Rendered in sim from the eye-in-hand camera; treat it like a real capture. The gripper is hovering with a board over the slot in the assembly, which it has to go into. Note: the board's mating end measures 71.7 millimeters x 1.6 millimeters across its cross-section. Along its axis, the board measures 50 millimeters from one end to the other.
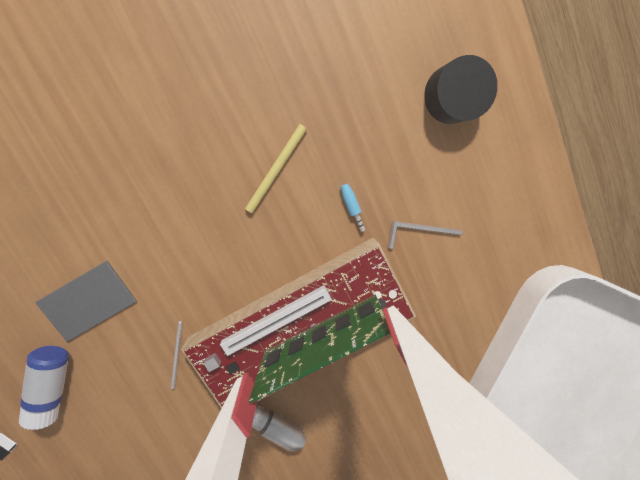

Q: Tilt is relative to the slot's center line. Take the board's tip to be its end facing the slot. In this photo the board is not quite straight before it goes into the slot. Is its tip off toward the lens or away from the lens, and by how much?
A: Away from the lens, 3°

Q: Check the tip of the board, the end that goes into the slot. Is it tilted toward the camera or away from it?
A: Away from it

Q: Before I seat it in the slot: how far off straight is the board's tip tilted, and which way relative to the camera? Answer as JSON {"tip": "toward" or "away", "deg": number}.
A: {"tip": "away", "deg": 3}

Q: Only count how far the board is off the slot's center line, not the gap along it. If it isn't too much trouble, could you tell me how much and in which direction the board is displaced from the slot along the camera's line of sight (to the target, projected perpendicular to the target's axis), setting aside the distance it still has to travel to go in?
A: 13 mm toward the camera

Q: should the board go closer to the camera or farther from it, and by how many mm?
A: farther from the camera, 13 mm

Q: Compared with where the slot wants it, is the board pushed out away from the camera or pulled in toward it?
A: Pulled in

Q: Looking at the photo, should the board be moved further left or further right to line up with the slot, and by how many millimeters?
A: Further left, 27 mm

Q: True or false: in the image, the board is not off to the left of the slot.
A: True

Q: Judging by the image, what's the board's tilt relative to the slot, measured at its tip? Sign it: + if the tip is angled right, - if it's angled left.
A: 5°
